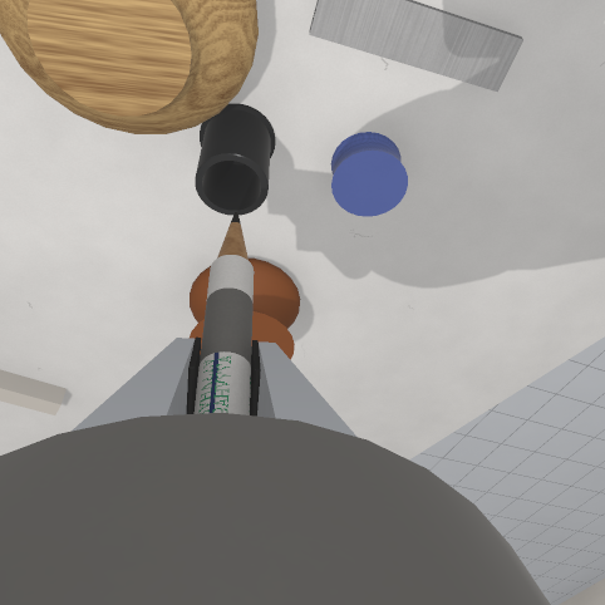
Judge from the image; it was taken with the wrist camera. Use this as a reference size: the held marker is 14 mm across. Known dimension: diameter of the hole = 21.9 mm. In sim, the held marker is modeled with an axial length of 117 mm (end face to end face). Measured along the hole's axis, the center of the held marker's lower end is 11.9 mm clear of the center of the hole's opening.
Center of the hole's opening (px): [231, 186]
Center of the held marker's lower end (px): [236, 213]
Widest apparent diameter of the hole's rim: 59 px
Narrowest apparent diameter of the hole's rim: 49 px
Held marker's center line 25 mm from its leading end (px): [233, 255]
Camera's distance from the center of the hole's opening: 23.6 cm
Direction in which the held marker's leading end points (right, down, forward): [-0.10, -0.68, 0.73]
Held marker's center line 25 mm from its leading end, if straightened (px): [231, 256]
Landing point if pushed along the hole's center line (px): [238, 195]
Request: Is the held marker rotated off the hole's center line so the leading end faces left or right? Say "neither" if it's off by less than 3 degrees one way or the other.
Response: neither
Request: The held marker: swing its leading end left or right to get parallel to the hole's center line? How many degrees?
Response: 1 degree right
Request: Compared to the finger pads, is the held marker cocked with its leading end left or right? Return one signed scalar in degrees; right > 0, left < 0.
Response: 0
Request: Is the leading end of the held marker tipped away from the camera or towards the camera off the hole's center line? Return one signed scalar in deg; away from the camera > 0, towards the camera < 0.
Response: 1
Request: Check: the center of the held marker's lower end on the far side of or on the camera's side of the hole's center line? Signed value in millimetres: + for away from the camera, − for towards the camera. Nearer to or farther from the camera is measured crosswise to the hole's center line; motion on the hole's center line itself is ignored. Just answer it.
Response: 3.6
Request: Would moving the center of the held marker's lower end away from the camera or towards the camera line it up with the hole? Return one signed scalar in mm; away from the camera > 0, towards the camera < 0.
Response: -3.6
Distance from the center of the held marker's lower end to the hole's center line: 4.5 mm
